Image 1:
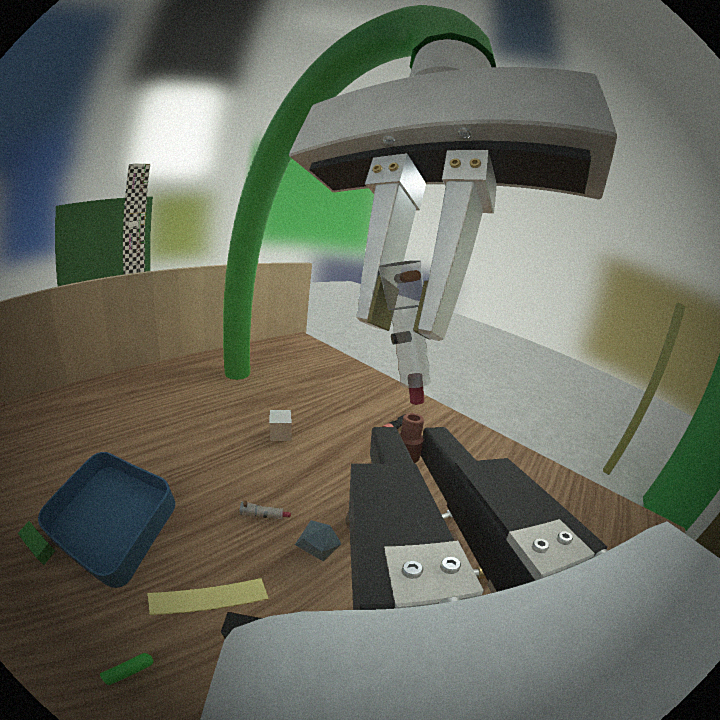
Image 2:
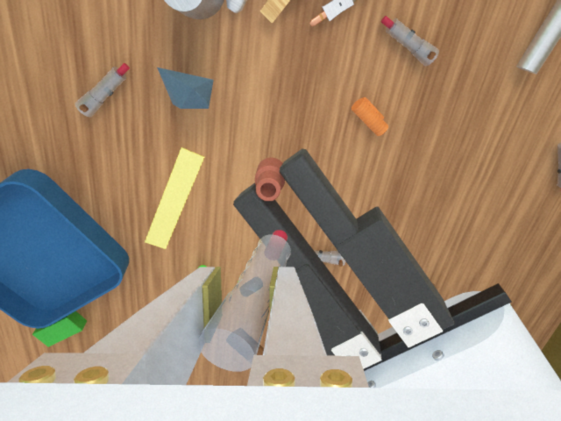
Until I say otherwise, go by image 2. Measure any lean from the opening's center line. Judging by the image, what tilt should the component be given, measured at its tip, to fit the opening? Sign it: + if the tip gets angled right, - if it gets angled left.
-12°
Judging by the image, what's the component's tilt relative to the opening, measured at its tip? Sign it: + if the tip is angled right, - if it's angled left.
12°
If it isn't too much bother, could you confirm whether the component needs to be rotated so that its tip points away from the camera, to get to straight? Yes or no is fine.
Yes
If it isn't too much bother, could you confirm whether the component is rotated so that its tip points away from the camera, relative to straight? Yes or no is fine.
No
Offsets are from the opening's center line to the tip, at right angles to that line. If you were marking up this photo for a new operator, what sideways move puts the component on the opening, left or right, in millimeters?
Left, 6.9 mm
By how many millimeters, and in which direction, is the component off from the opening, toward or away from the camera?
12.5 mm away from the camera
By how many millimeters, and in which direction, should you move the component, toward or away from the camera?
12.5 mm toward the camera
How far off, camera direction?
12.5 mm too far from the camera.
